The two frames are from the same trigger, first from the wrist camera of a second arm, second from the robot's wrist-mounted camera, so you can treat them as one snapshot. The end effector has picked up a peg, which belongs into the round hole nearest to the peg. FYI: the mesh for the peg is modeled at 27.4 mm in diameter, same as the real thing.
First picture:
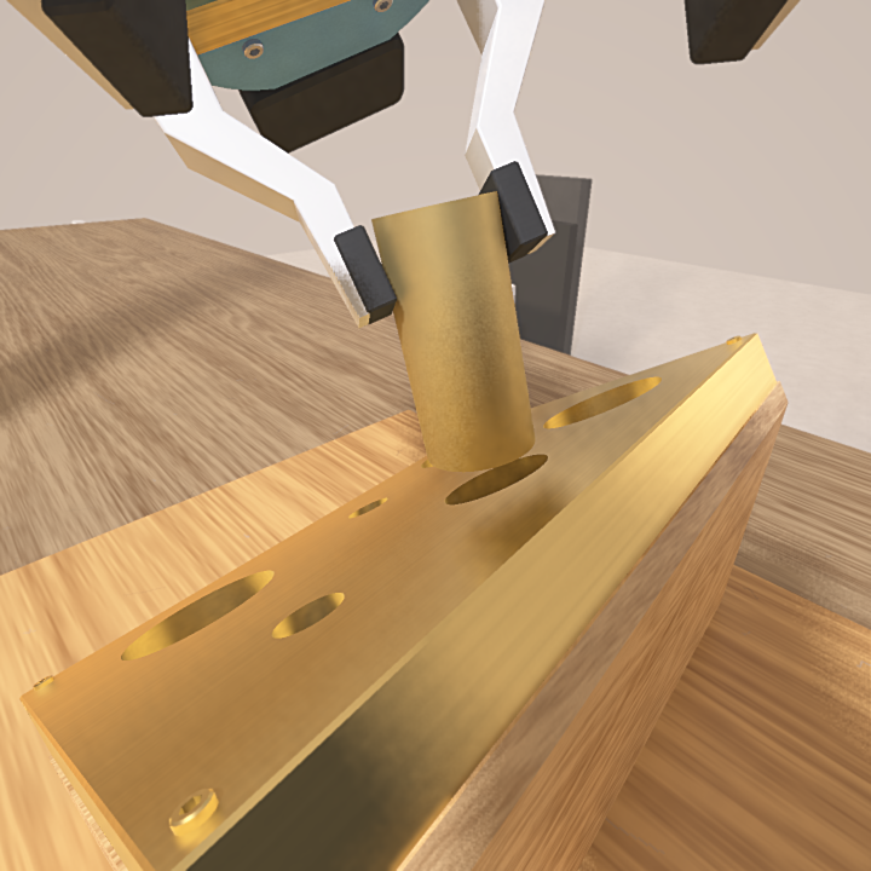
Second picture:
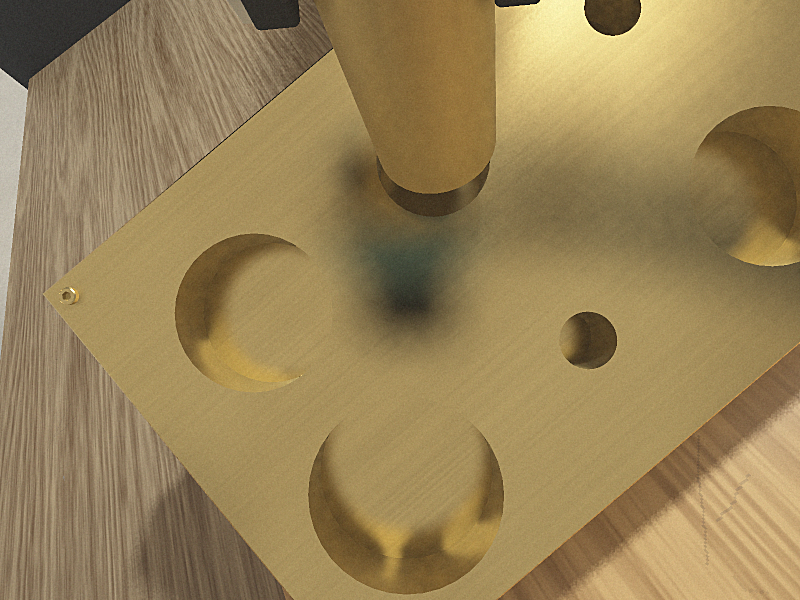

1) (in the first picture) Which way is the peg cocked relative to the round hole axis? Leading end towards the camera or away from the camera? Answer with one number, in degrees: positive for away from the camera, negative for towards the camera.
16

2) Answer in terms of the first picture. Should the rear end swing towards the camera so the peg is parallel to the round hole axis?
no

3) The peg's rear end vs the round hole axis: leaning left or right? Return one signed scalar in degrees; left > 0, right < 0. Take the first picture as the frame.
-12

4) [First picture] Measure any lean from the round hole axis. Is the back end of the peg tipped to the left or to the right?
right

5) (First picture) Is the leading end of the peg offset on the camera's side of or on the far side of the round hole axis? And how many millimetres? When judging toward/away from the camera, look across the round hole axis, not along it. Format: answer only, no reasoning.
camera's side, 1.2 mm

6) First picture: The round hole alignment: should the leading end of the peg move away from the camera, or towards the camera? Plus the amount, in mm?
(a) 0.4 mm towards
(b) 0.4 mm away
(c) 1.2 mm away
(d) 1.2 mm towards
c

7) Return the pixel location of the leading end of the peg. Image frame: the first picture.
(480, 446)

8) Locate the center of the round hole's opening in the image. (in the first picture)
(495, 478)

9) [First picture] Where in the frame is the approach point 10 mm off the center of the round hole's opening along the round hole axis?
(479, 443)

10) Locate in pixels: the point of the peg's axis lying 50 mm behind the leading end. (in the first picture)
(440, 239)

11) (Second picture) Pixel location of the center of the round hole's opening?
(433, 160)

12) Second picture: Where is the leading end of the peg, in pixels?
(435, 141)

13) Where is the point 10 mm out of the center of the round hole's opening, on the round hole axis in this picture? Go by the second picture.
(435, 145)

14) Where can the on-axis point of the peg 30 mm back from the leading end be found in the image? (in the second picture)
(413, 29)

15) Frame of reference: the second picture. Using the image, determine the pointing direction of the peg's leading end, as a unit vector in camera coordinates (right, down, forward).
[0.20, 0.31, 0.93]

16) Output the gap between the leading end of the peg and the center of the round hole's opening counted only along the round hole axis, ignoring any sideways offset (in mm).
9.3 mm

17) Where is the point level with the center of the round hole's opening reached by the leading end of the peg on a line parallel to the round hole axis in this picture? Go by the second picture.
(433, 155)

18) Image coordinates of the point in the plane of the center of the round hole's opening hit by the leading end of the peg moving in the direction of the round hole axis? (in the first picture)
(495, 479)
